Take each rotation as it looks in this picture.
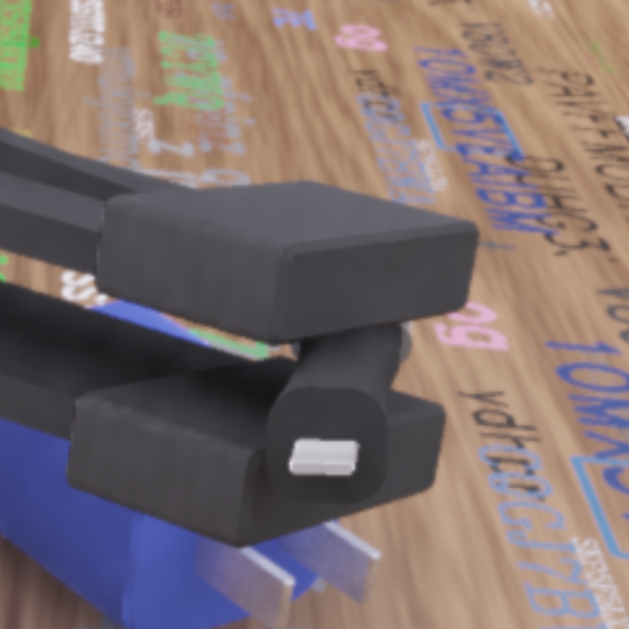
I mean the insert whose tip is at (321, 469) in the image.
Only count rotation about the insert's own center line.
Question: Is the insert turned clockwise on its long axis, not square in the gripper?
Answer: no
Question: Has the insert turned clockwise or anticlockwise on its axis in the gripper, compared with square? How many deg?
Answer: 9° anticlockwise
